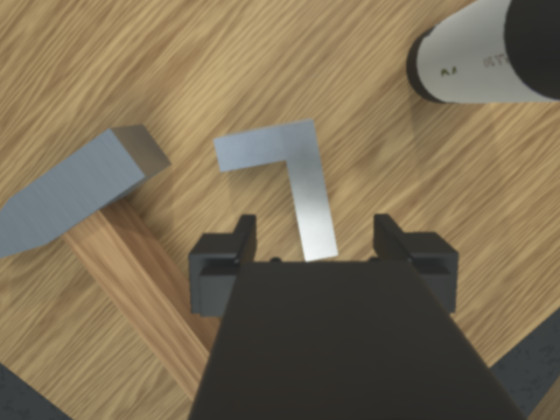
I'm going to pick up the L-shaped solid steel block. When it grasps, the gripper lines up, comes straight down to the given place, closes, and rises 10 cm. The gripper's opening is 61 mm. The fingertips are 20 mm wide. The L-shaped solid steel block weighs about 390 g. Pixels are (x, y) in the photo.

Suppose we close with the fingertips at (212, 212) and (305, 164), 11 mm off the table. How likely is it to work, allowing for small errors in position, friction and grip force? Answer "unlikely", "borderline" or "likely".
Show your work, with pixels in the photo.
Way in: a finger hits the L-shaped solid steel block at (317, 185).
Answer: unlikely
